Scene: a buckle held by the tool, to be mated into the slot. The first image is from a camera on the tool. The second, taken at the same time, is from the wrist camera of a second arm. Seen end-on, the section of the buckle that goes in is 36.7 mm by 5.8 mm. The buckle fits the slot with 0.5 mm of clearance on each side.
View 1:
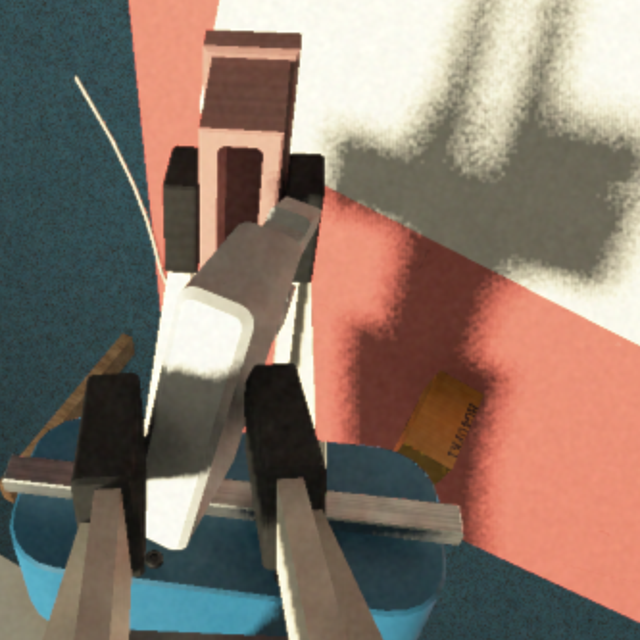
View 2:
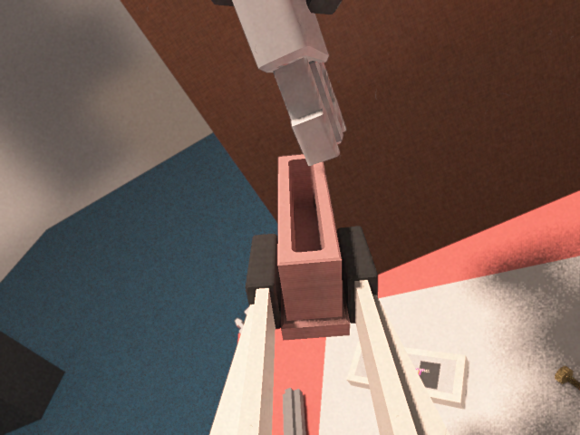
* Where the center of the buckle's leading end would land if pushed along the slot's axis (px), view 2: (332, 193)

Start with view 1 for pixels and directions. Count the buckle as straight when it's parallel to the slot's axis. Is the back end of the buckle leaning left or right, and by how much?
Left, 16°
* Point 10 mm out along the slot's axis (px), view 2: (300, 160)
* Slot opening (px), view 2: (303, 197)

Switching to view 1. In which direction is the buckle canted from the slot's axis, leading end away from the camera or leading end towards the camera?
Away

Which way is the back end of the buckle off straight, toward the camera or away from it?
Toward the camera, by 20°.

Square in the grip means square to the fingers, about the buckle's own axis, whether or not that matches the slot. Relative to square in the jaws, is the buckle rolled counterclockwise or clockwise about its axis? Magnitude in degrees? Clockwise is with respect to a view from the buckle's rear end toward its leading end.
Clockwise, 15°
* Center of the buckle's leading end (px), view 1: (273, 296)
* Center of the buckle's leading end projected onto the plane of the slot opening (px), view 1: (278, 236)

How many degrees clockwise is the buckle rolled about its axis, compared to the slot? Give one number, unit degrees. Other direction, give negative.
8

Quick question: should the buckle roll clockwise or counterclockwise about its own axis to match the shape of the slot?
Counterclockwise

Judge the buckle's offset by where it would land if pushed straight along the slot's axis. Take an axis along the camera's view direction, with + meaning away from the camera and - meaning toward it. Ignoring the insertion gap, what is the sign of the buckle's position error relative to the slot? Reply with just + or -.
-
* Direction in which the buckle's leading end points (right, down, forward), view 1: [0.41, -0.49, 0.77]
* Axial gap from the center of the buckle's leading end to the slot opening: 13 mm
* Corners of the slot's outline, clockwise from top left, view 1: (217, 145), (263, 148), (251, 308), (215, 305)

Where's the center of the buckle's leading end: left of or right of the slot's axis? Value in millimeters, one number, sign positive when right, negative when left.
7

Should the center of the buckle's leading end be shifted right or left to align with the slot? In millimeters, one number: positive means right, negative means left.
-7
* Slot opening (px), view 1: (236, 236)
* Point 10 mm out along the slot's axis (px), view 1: (231, 281)
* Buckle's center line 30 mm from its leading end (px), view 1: (200, 407)
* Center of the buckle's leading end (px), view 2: (330, 144)
